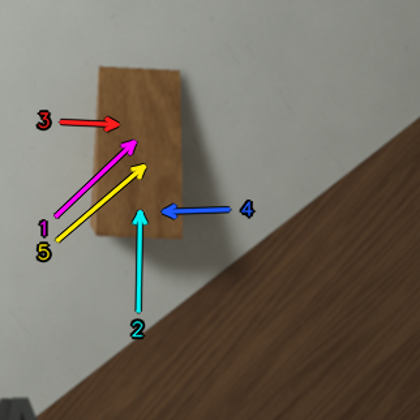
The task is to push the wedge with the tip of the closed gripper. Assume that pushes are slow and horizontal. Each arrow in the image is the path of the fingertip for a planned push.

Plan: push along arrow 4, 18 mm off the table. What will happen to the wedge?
It slides, and turns clockwise by about 15° (seen from above).

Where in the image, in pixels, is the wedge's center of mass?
(135, 173)

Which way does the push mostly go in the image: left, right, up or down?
left
